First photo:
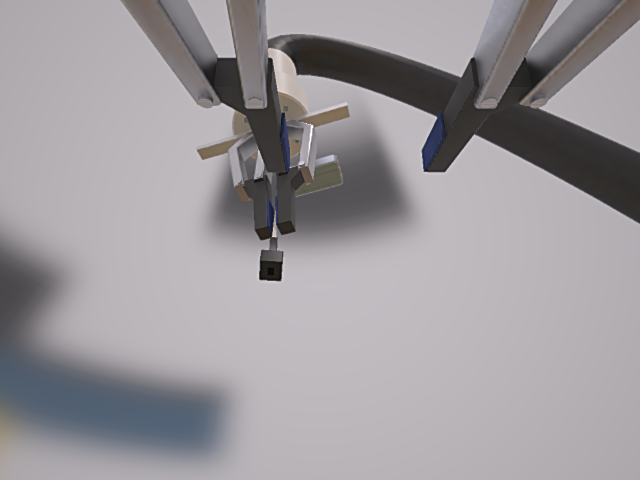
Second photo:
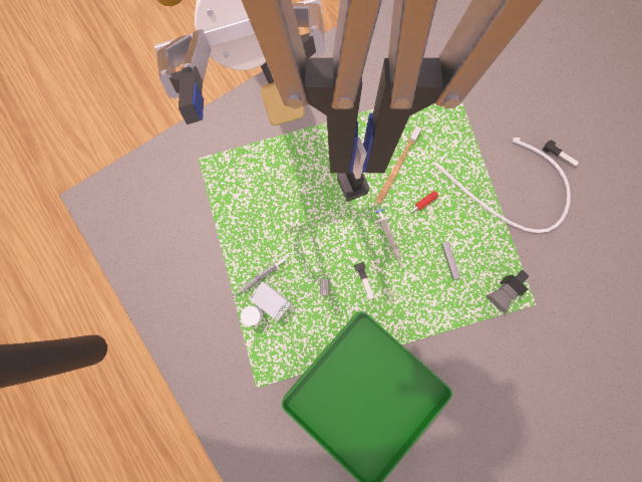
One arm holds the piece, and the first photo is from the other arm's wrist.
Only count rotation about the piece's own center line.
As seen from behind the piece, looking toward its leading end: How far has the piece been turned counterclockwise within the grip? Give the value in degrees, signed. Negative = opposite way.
+21.8
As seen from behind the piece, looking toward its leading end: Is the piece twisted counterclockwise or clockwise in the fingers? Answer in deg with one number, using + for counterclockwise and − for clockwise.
+21.8
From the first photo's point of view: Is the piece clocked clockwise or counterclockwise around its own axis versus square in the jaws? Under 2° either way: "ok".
Clockwise
